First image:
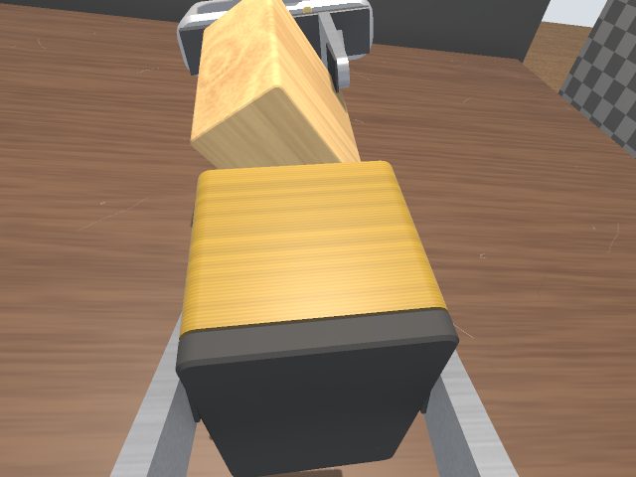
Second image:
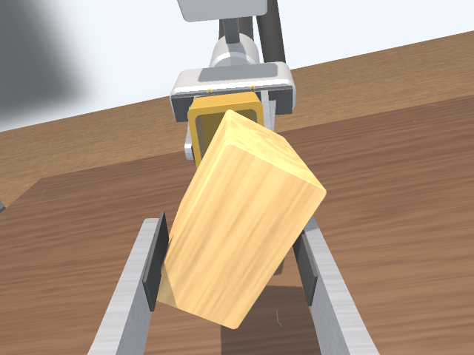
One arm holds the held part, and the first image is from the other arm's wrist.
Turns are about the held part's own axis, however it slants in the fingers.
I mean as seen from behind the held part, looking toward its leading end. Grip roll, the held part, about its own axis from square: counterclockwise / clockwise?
clockwise
